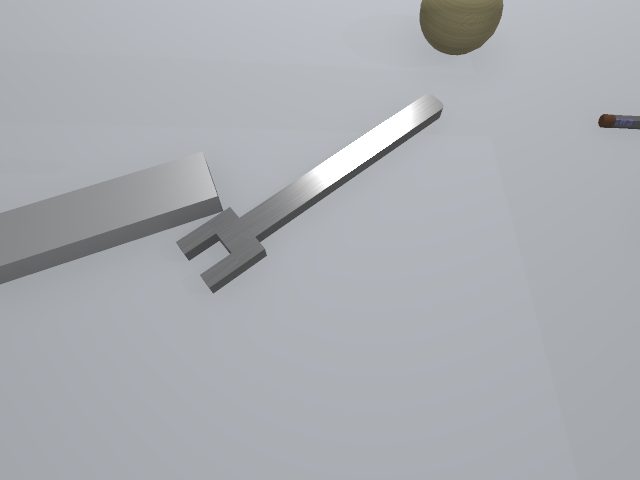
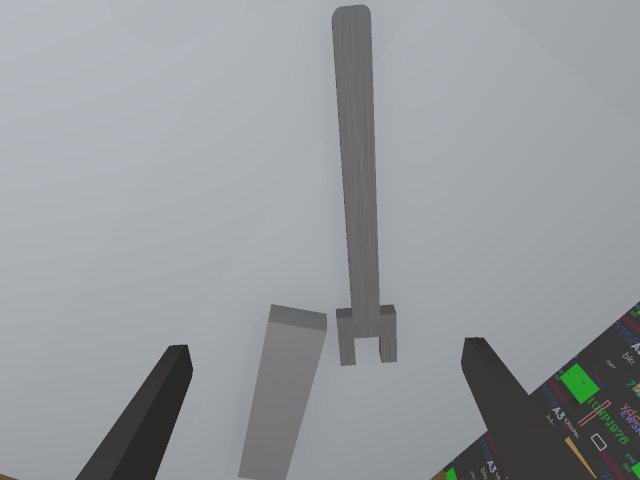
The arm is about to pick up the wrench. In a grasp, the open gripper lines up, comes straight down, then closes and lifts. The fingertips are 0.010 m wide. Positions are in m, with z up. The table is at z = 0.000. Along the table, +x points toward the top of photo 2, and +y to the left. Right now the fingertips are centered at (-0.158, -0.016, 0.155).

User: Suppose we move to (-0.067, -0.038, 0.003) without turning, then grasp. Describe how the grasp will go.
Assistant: It swings in the fingers, since they grip too far from its center of mass.

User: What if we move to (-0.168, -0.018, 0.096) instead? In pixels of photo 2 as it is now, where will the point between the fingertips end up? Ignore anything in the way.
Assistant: (327, 271)

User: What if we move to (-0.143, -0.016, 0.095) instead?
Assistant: (323, 213)
